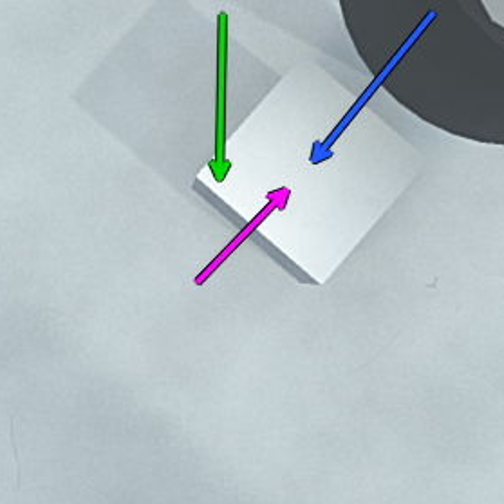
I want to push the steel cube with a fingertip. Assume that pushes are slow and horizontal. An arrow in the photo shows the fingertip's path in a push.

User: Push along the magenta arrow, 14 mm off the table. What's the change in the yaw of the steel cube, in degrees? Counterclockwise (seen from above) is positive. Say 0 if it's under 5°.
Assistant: 0
